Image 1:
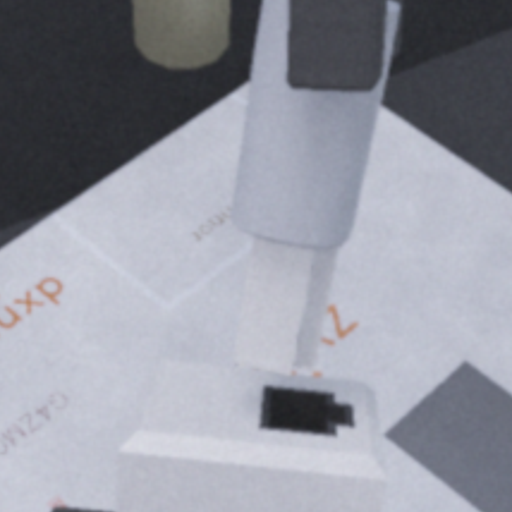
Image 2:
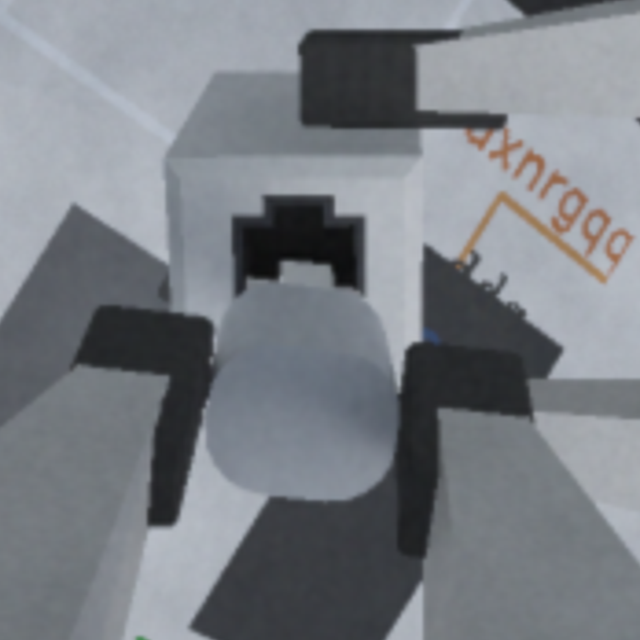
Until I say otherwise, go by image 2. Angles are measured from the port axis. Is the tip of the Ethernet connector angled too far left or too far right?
Too far left

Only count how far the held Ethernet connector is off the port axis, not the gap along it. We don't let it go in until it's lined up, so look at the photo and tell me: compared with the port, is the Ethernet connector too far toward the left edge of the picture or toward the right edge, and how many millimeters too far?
Toward the right edge, 1.2 mm

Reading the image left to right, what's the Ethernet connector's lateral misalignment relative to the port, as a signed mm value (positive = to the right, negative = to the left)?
+1.2 mm

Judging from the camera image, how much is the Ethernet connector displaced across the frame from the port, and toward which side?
1.2 mm toward the right

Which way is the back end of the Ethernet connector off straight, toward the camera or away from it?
Toward the camera, by 4°.

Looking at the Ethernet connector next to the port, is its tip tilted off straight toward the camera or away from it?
Its tip is tilted off away from the camera.

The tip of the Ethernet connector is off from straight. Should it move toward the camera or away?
toward

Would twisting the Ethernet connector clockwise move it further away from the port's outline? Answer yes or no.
Yes

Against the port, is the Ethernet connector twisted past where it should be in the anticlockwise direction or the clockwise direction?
clockwise

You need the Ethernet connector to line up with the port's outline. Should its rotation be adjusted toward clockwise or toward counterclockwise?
It should be adjusted toward counterclockwise.

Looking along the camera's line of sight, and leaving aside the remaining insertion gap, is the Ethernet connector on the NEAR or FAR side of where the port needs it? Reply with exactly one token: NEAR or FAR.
FAR

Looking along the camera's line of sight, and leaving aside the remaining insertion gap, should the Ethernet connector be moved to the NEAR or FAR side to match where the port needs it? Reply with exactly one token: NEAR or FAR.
NEAR

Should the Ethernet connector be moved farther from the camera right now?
No
